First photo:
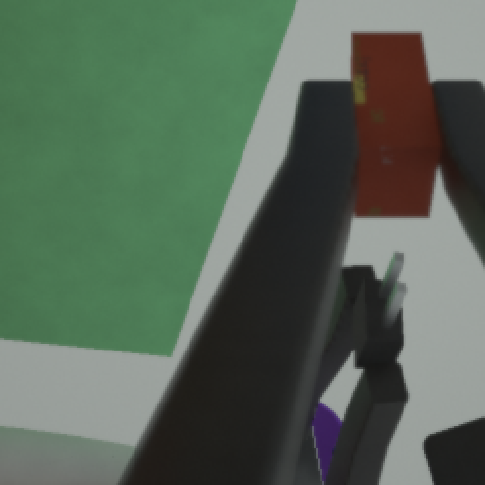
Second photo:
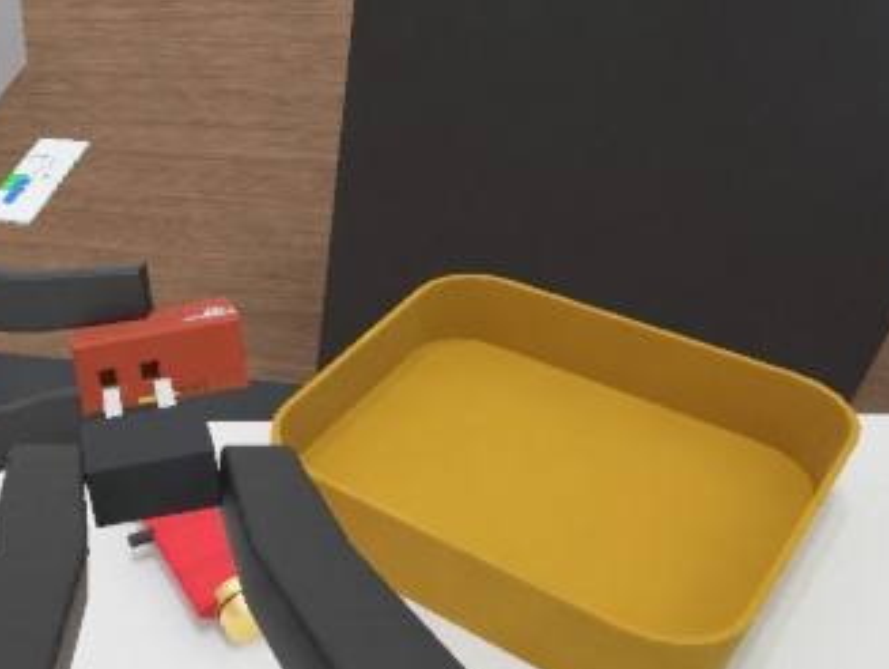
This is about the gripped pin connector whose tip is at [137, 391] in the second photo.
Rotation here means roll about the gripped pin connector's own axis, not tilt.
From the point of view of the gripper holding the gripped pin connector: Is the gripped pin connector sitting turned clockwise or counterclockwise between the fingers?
counterclockwise

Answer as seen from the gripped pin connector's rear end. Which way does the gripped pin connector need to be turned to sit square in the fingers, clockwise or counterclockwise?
clockwise

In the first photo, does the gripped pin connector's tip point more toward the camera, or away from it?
toward

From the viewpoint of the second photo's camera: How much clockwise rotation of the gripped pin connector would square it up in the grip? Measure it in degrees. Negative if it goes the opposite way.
12

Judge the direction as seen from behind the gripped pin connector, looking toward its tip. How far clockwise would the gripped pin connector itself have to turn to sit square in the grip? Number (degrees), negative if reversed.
12
